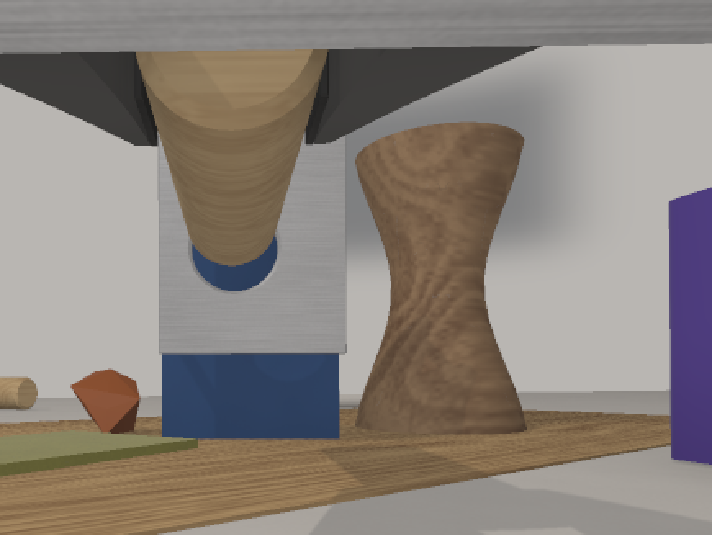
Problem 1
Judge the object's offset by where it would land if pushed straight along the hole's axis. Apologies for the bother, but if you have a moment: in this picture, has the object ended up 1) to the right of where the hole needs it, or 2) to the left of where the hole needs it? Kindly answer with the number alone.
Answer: 2
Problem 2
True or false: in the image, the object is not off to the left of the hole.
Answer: False
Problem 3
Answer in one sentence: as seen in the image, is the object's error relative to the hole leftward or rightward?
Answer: Its error is leftward.
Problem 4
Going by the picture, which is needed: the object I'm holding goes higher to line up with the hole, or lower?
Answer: higher
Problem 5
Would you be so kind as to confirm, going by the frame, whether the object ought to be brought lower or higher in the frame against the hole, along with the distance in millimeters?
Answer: Higher, 2 mm
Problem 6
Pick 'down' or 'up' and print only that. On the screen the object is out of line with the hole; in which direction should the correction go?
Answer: up
